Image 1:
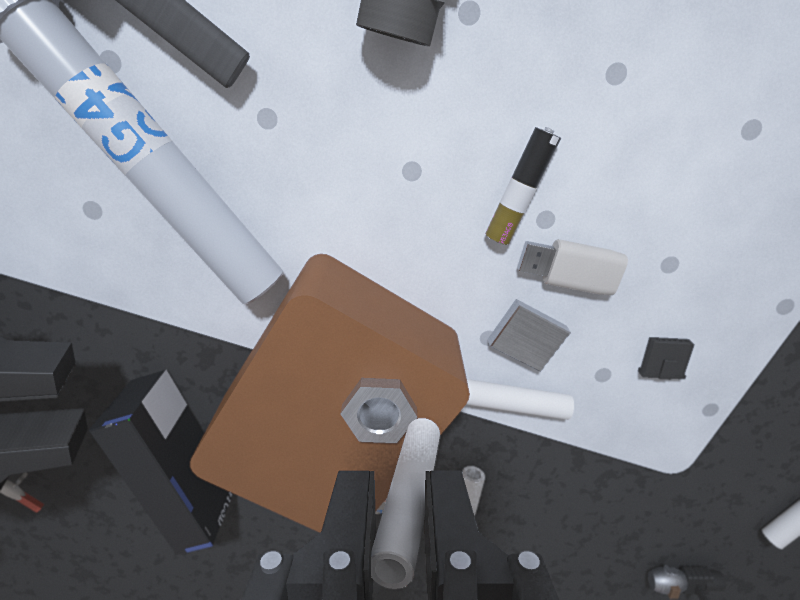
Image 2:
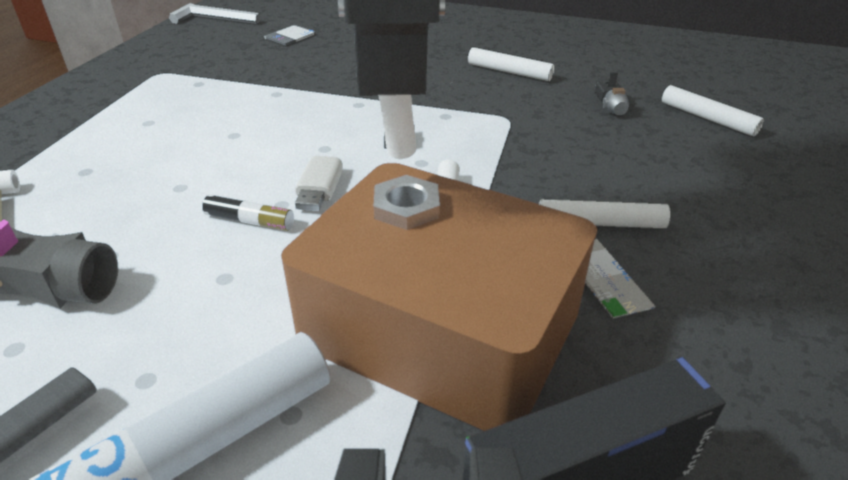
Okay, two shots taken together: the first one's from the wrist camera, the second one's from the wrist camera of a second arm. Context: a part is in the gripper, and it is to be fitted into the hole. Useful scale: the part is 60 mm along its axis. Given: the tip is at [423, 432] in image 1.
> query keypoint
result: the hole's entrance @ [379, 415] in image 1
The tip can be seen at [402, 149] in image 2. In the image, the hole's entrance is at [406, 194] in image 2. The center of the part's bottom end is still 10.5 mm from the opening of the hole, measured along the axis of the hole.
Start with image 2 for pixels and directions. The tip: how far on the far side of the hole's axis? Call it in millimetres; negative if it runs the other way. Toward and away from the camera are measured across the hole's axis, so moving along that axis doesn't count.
15.7
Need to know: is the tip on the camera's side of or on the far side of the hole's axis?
far side
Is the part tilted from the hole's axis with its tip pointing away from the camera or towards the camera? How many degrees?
away, 10°
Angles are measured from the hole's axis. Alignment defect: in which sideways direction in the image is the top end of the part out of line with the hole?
Left
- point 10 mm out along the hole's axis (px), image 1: [378, 433]
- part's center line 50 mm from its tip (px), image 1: [397, 540]
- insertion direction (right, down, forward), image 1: [0.00, -0.41, 0.91]
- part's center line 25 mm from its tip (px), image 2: [394, 95]
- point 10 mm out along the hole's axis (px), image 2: [406, 172]
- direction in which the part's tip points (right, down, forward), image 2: [0.07, 0.64, 0.76]
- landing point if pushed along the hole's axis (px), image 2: [402, 172]
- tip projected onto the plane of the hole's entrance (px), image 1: [422, 414]
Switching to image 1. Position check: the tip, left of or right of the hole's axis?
right
